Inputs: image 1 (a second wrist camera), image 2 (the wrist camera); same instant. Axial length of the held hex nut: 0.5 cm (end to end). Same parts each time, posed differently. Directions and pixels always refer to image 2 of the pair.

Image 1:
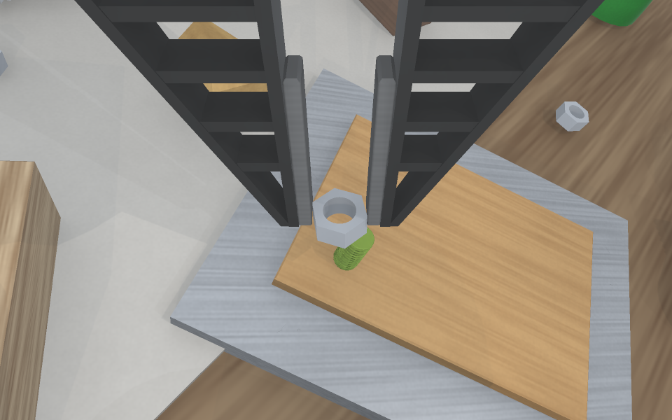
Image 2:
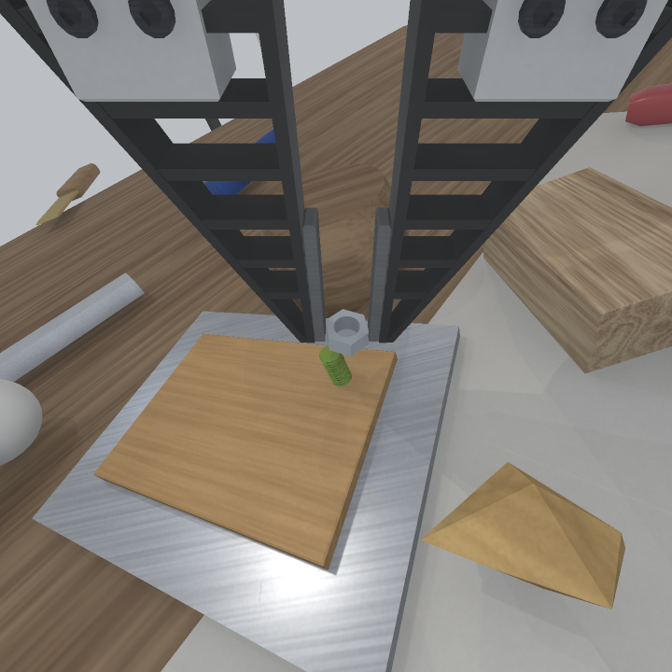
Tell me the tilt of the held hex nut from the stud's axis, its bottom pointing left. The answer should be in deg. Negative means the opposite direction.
13
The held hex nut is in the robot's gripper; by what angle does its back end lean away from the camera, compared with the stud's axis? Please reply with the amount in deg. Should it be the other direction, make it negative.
-12
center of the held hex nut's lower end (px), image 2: (346, 339)

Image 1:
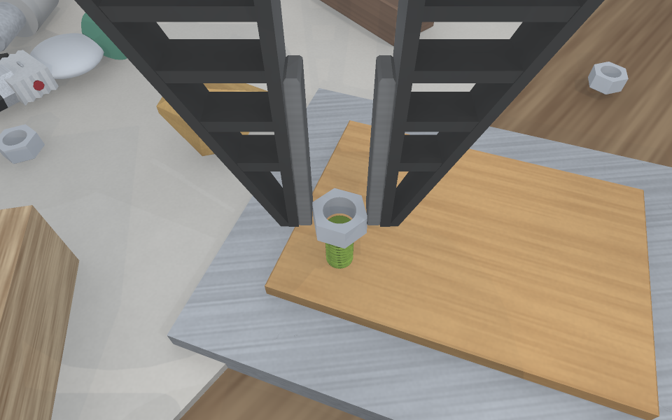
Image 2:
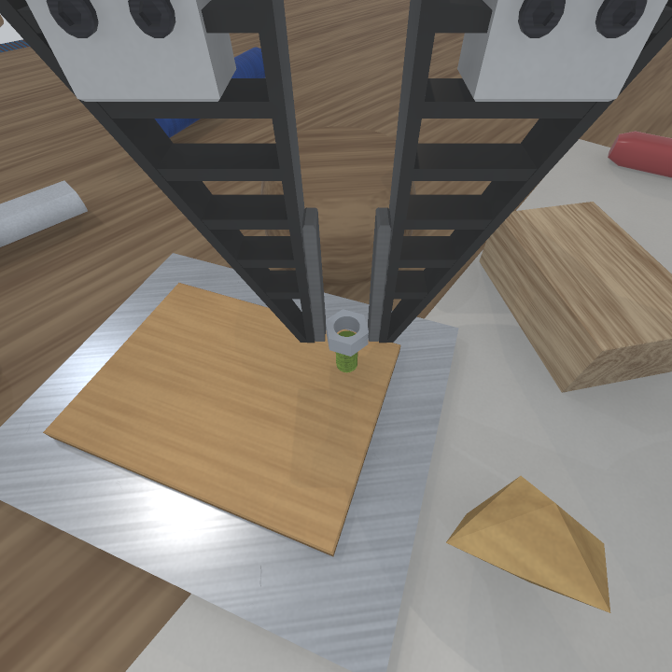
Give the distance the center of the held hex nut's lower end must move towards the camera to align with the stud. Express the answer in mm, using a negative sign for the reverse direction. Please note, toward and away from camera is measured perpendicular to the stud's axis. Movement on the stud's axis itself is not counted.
0.0
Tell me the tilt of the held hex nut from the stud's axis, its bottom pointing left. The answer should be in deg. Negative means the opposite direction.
0
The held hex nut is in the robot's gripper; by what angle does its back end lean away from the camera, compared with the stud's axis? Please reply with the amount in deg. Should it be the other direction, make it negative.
0
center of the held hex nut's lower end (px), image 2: (346, 339)

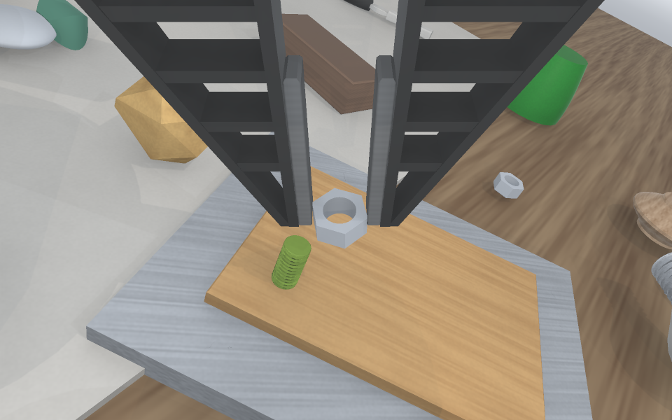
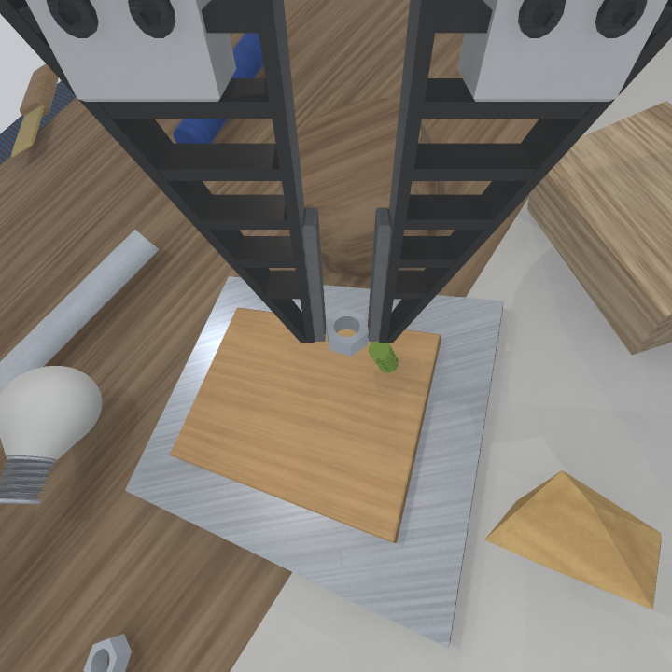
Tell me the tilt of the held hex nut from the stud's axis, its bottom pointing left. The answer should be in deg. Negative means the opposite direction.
19
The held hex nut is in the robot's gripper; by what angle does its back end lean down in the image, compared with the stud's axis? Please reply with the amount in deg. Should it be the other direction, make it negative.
-10
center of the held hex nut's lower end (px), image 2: (346, 339)
